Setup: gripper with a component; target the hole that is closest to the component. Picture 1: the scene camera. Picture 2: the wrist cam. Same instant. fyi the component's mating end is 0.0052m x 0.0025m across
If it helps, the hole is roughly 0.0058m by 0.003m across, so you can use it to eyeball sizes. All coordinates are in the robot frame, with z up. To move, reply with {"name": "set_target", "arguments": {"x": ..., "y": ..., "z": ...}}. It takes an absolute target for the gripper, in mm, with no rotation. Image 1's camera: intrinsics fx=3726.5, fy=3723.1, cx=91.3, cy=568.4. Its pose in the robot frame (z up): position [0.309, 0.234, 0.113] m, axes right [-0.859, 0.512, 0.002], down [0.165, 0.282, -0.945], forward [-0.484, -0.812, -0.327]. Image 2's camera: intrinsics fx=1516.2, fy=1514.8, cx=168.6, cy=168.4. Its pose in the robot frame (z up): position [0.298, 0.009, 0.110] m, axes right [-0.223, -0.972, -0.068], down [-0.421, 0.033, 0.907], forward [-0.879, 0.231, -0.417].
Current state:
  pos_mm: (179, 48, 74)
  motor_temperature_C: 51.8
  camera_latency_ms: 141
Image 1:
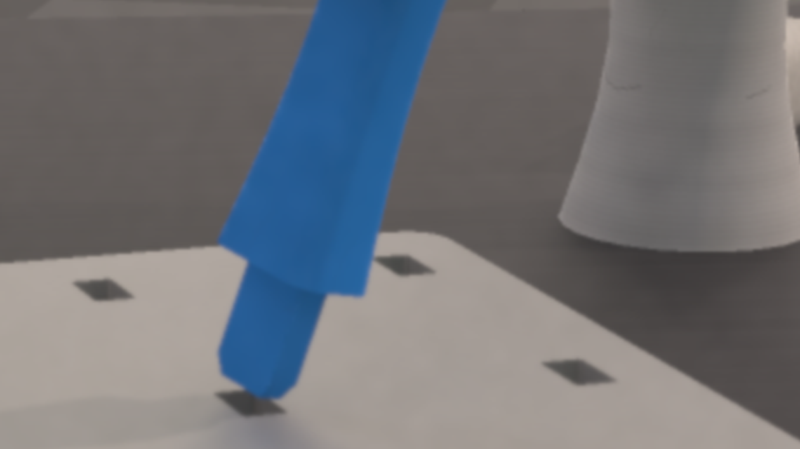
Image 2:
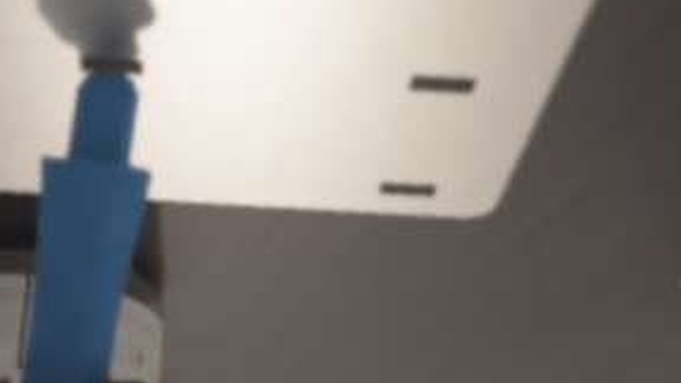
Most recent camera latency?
141 ms
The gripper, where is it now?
(179, 48, 74)
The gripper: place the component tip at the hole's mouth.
{"name": "set_target", "arguments": {"x": 179, "y": 48, "z": 73}}
